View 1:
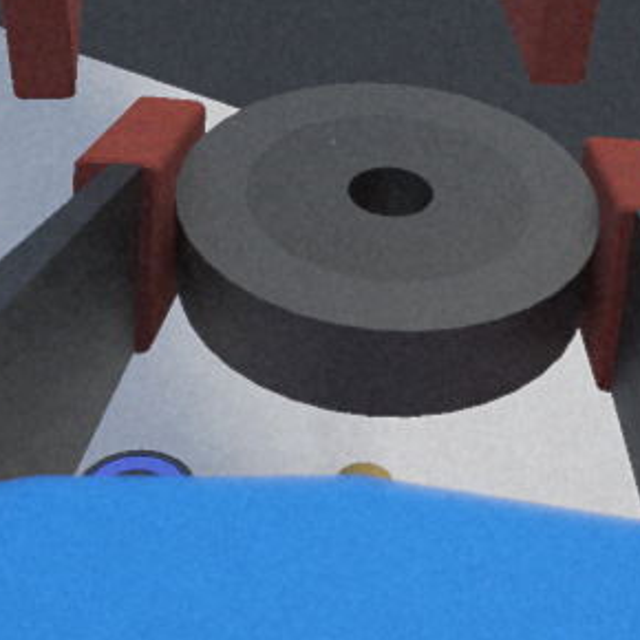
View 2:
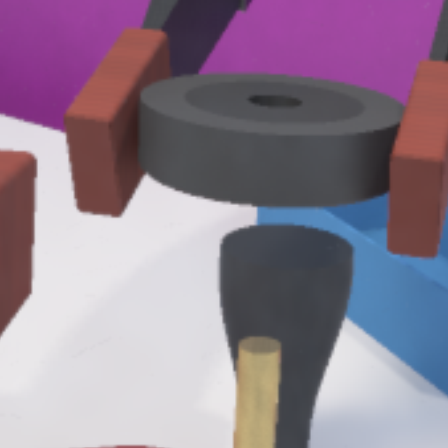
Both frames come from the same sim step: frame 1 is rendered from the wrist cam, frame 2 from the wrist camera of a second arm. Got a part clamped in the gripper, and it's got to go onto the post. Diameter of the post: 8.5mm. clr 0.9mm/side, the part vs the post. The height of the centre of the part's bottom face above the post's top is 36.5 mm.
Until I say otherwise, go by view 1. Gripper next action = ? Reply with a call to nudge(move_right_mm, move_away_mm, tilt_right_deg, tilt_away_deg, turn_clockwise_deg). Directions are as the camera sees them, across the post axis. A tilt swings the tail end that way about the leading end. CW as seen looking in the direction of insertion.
nudge(0.0, 0.0, 0, 0, 0)
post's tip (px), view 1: (364, 485)
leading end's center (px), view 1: (382, 278)
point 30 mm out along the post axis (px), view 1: (379, 318)
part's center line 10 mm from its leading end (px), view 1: (388, 212)
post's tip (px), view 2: (260, 345)
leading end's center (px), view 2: (271, 168)
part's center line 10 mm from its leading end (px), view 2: (274, 117)
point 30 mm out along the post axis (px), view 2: (269, 201)
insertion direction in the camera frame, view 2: [-0.08, 0.95, 0.31]
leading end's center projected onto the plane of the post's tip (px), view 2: (260, 345)
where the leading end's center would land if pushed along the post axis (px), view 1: (364, 485)
